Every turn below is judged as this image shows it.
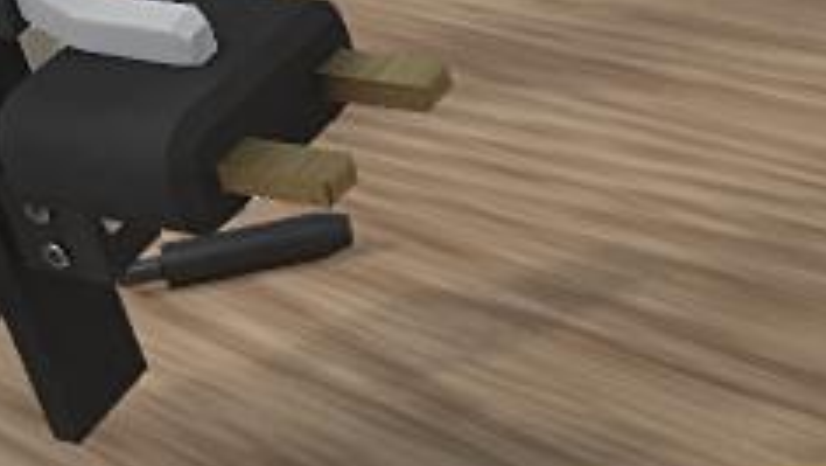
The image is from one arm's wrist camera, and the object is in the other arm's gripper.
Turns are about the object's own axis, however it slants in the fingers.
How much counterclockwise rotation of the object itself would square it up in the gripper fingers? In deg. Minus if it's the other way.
5

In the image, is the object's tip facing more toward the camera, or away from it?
toward
